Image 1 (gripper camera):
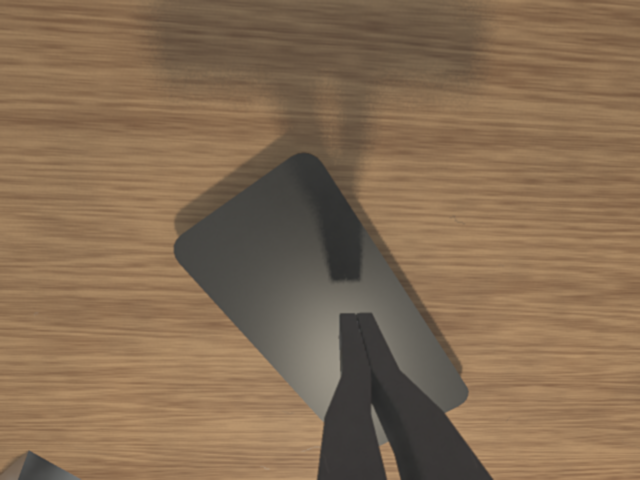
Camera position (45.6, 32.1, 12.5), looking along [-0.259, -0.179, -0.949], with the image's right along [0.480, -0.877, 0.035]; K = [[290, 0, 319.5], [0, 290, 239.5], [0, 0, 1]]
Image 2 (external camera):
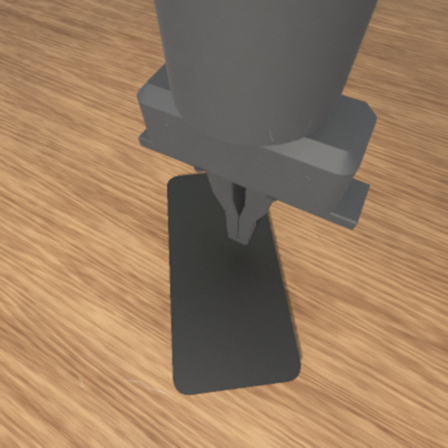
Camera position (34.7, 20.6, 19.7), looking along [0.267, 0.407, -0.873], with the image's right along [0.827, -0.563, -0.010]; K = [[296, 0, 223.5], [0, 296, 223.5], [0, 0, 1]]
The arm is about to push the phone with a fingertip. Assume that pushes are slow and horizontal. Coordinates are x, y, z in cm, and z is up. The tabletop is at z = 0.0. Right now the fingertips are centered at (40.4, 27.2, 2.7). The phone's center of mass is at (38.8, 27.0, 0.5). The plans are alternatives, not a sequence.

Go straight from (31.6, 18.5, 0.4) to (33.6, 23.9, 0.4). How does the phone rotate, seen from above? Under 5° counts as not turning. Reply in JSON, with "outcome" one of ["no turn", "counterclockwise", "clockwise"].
{"outcome": "clockwise"}

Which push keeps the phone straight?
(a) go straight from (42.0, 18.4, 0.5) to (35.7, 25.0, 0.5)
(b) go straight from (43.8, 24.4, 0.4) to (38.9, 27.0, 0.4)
(b)

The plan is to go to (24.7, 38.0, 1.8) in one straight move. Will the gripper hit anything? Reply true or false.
false

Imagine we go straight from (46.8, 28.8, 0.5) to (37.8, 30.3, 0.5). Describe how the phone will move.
It slides, and turns counterclockwise by about 40° (seen from above).

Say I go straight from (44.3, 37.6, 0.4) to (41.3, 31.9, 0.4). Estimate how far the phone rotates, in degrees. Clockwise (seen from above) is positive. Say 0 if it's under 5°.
0

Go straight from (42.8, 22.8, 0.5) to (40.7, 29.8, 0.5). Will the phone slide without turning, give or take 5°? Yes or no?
No

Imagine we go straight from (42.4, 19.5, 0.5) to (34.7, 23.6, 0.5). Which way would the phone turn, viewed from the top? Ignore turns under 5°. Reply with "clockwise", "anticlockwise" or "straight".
clockwise

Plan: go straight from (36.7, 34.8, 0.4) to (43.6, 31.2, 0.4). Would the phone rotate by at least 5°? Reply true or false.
true

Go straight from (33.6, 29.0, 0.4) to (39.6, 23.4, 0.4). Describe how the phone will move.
It slides, and turns counterclockwise by about 40° (seen from above).

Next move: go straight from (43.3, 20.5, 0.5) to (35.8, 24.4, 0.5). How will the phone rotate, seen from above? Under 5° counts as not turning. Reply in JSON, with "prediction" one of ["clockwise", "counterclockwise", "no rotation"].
{"prediction": "clockwise"}

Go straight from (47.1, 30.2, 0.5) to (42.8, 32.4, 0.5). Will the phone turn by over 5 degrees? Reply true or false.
true

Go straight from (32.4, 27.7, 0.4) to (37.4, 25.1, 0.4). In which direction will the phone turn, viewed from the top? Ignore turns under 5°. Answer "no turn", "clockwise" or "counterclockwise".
counterclockwise

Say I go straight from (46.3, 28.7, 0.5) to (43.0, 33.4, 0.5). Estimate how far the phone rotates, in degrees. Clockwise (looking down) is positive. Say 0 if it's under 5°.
-21
